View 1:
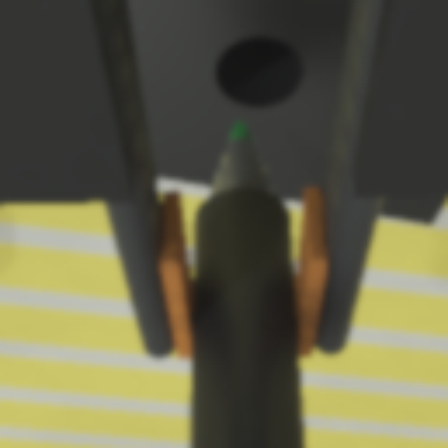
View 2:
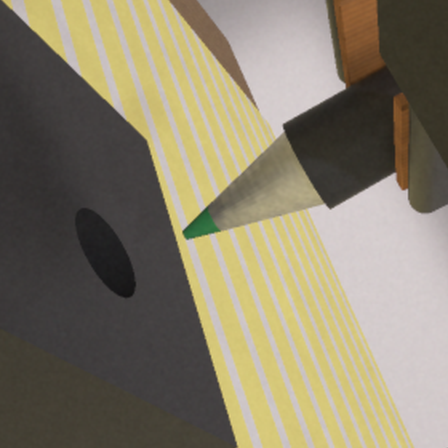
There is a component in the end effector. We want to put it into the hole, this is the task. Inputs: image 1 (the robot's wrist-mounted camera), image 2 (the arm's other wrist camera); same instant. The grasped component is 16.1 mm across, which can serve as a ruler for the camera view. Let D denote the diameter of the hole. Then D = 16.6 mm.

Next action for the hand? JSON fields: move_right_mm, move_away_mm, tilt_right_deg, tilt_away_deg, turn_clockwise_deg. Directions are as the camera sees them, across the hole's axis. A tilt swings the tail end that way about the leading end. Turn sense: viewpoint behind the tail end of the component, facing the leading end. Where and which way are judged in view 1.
{"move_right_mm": 3.7, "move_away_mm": -1.4, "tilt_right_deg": 0, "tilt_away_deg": -1, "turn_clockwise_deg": 0}
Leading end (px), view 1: (240, 124)
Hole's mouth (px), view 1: (259, 73)
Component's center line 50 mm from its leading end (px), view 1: (245, 361)
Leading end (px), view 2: (184, 235)
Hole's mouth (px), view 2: (106, 252)
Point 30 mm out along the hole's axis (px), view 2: (267, 161)
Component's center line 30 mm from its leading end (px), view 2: (345, 144)
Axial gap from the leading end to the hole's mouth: 12.4 mm
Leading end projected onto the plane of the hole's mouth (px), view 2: (118, 273)
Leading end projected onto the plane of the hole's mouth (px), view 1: (239, 79)
